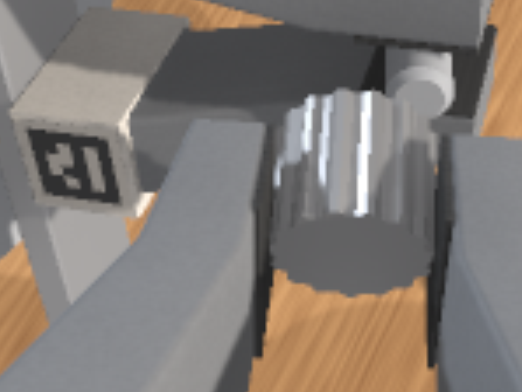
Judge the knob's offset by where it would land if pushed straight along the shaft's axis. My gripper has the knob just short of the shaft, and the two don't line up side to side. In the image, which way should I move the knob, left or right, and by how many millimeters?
Right, 7.4 mm

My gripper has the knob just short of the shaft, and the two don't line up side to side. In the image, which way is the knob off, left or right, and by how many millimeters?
Left, 7.4 mm

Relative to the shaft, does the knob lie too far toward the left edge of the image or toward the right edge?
It lies too far toward the left edge.

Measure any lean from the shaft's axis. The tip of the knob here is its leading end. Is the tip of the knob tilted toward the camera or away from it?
toward

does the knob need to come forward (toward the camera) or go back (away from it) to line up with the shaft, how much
forward, 1.2 mm
